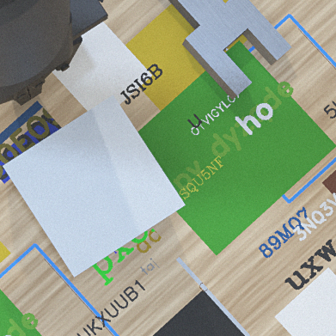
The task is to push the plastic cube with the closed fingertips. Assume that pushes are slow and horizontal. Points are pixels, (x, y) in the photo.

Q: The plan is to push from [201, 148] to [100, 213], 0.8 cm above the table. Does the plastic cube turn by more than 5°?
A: Yes.
